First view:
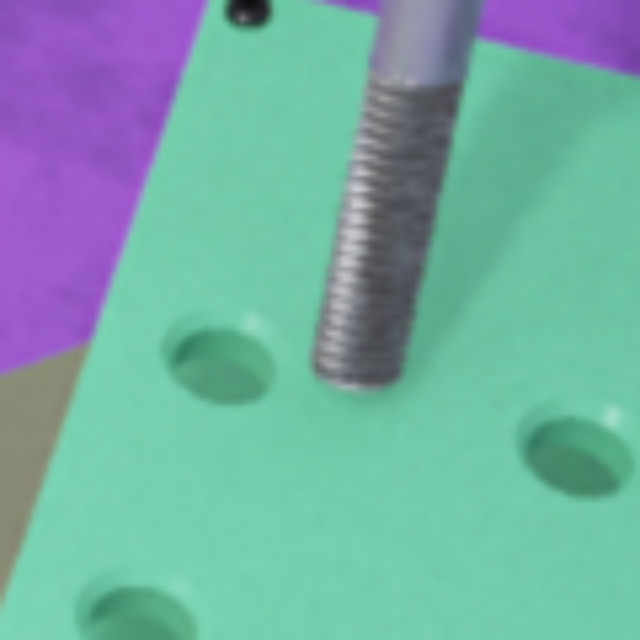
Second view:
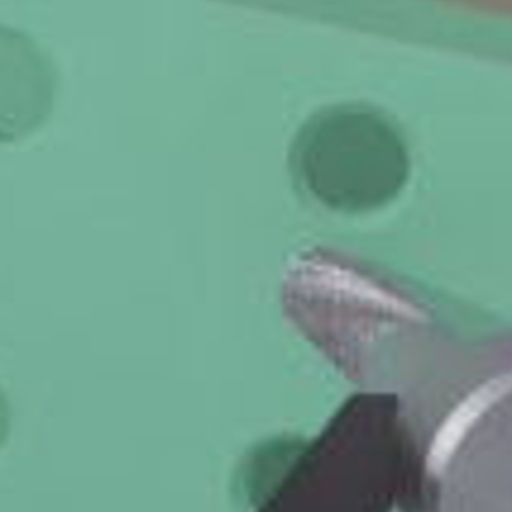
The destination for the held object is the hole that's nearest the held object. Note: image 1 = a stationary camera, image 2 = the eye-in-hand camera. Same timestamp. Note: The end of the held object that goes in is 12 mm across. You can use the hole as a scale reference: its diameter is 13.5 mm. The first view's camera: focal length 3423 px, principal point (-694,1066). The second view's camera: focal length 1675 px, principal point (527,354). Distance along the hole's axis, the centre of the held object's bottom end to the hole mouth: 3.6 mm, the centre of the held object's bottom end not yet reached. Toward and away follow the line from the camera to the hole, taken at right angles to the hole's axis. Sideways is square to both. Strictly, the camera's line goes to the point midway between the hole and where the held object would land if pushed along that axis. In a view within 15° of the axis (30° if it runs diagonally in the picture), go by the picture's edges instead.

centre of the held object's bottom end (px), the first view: (354,372)
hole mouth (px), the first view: (227,356)
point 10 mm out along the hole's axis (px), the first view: (244,301)
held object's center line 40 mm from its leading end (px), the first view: (418,67)
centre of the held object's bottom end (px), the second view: (323,289)
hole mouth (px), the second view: (355,167)
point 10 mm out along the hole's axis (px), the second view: (346,184)
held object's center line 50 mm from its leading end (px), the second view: (445,397)
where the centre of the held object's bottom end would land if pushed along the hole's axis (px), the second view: (326,282)
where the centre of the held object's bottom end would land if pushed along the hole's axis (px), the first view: (347,392)

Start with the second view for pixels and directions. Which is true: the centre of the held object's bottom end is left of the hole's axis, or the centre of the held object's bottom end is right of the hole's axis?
left

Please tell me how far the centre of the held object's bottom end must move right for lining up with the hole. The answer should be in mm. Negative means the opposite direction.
+4

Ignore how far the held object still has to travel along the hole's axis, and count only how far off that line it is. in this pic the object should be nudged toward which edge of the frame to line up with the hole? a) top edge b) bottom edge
a

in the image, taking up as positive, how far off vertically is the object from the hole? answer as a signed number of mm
-15 mm

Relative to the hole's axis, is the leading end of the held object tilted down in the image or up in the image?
down

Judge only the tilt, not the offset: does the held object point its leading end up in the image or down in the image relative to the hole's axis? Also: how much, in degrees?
down, 2 deg
